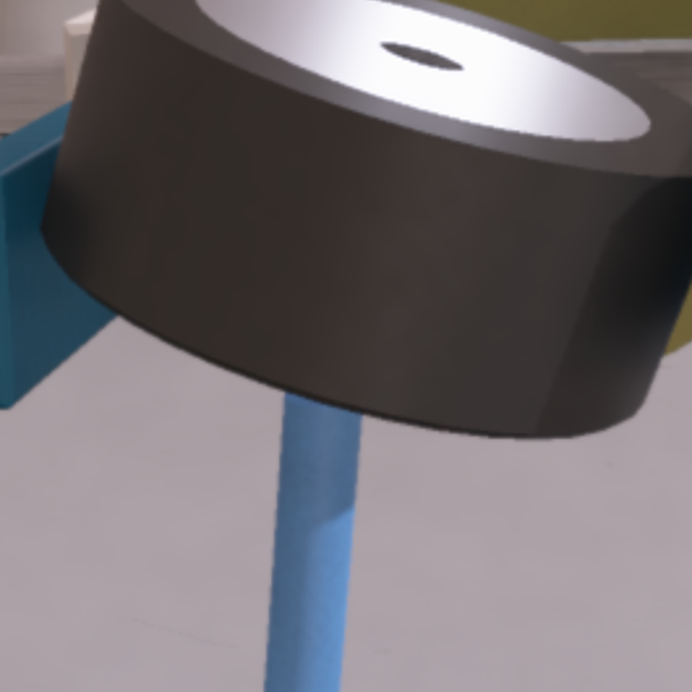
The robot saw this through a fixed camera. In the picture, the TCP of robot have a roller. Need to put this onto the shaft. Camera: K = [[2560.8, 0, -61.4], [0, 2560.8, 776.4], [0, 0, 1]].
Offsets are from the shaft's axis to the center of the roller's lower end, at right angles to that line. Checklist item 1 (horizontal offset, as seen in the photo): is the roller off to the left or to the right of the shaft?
Right
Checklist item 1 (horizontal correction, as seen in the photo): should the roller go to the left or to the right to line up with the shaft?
Left
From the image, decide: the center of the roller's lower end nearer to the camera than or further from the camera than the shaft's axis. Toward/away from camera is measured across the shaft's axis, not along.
Nearer
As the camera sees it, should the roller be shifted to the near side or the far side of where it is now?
the far side
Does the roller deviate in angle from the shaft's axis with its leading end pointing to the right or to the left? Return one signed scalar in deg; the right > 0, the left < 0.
-13
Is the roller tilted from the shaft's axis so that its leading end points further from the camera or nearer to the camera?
Further
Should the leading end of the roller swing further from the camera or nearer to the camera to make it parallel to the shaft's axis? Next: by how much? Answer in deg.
Nearer, 3°
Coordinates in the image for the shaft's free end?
(323, 397)
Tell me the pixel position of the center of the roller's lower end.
(339, 309)
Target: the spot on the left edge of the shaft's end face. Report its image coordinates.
(284, 395)
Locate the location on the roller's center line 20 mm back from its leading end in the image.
(421, 58)
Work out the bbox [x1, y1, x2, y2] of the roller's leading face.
[37, 194, 641, 444]
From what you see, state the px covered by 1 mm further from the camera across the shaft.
3.3
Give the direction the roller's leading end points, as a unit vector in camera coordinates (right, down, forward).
[-0.23, 0.85, 0.48]
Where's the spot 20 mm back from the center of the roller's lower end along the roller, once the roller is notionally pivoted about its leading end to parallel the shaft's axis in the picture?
(359, 45)
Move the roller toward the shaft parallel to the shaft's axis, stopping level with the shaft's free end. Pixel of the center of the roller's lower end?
(331, 410)
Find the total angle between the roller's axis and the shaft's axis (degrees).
14°
